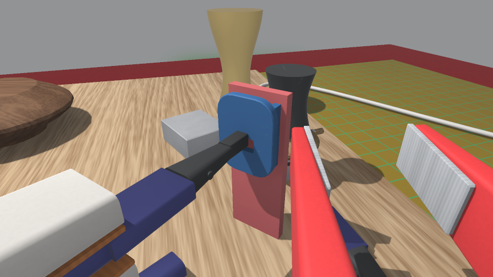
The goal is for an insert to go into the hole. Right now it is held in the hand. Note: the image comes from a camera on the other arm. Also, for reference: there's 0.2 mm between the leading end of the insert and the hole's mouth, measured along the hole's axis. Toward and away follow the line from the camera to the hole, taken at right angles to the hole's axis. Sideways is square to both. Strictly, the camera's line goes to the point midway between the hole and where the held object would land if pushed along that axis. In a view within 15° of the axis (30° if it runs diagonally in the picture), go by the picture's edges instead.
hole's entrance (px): (247, 145)
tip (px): (242, 138)
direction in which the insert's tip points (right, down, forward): [0.56, -0.39, 0.73]
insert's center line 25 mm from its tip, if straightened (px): (201, 166)
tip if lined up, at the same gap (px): (246, 145)
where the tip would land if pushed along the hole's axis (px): (242, 138)
